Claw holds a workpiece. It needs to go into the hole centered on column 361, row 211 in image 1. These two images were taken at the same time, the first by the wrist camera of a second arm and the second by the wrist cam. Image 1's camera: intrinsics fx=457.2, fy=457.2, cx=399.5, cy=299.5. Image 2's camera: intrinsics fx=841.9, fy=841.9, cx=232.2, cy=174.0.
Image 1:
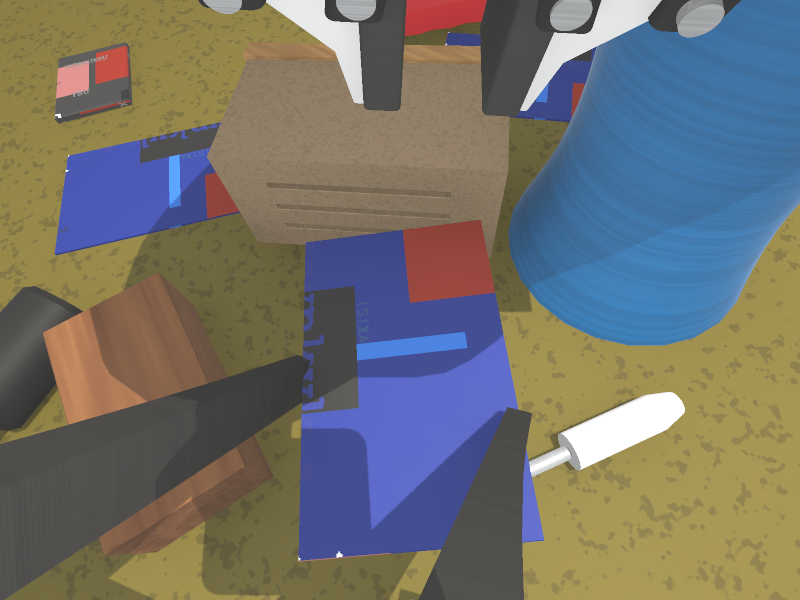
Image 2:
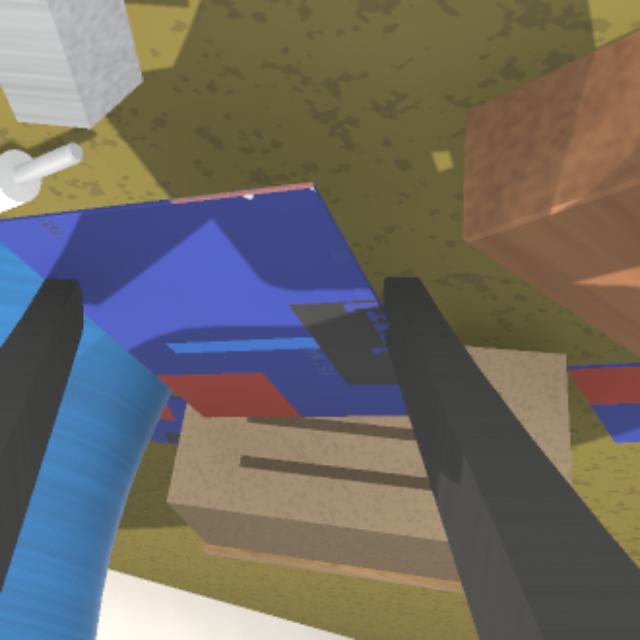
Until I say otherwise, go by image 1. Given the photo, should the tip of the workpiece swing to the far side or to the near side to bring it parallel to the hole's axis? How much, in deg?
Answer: 3° to the near side
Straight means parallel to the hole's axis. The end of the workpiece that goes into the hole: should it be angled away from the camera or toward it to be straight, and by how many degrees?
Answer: Toward the camera, 3°
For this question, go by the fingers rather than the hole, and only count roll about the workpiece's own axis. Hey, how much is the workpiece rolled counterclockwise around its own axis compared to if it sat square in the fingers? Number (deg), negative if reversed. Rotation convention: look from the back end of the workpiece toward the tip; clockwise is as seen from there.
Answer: -8
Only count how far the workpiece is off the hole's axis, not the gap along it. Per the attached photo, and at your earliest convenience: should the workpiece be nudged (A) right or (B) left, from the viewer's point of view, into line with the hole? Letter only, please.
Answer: B
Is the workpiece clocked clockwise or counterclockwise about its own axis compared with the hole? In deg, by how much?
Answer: 3° counterclockwise
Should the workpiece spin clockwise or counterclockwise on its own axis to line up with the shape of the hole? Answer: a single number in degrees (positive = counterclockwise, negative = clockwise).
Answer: -3
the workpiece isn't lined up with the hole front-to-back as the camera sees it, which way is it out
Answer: forward, toward the camera
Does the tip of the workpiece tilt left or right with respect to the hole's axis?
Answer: left
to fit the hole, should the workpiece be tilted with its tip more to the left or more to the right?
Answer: right
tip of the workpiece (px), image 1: [392, 231]
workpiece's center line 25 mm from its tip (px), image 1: [398, 304]
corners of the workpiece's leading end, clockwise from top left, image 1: [309, 241], [476, 219], [476, 221], [310, 243]
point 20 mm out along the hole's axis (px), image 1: [350, 265]
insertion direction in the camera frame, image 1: [0.12, -0.89, 0.44]
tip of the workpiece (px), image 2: [316, 415]
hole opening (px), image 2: [369, 429]
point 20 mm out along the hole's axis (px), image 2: [363, 397]
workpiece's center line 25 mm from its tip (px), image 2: [277, 370]
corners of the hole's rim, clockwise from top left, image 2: [248, 411], [499, 438], [500, 449], [246, 421]
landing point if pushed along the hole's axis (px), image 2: [319, 425]
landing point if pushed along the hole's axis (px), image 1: [395, 213]
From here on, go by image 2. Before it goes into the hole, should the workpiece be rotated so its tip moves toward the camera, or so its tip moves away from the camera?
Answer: It should be rotated so its tip moves away from the camera.
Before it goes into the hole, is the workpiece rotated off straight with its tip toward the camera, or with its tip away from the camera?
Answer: It's rotated with its tip toward the camera.
